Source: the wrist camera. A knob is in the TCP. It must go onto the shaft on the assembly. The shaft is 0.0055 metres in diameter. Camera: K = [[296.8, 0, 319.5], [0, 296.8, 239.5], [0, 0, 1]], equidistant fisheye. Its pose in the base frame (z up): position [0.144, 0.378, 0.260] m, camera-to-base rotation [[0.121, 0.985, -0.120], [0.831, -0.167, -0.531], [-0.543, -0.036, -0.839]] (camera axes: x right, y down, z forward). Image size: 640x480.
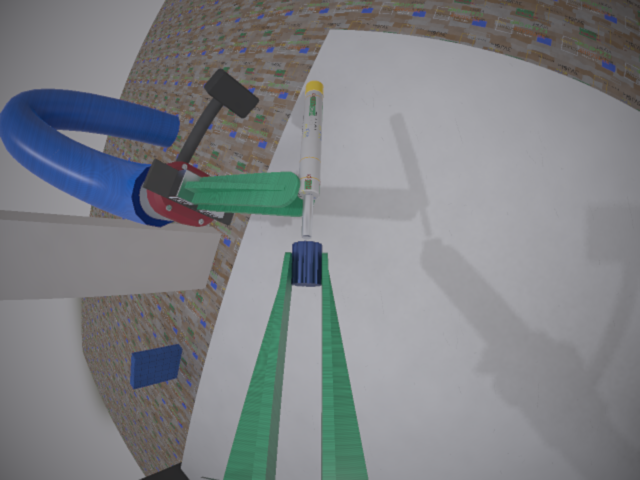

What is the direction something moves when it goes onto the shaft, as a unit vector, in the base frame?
[-0.96, 0.00, -0.27]

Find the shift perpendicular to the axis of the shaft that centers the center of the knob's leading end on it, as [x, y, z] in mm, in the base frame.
[0.2, -1.3, -0.7]

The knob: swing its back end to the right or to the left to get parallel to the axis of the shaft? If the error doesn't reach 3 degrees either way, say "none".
none

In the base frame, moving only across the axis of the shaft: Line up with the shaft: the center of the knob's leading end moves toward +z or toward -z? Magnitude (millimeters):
-z, 1 mm

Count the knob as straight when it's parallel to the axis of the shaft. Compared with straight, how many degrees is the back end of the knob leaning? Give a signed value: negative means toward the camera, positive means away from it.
+4°

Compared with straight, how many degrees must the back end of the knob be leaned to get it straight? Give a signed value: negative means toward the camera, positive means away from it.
-4°

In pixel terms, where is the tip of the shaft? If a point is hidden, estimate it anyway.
(306, 237)

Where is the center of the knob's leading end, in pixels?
(307, 244)

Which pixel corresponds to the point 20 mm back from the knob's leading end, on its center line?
(306, 284)

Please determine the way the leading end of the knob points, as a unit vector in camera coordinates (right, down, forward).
[0.01, -0.96, 0.27]

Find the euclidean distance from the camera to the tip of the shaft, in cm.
15.1 cm

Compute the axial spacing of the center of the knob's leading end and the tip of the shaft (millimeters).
4 mm

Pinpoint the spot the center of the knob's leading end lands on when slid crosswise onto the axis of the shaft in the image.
(306, 245)

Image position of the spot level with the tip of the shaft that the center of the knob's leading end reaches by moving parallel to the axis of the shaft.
(307, 237)

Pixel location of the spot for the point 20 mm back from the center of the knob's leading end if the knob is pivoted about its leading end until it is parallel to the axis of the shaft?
(305, 284)
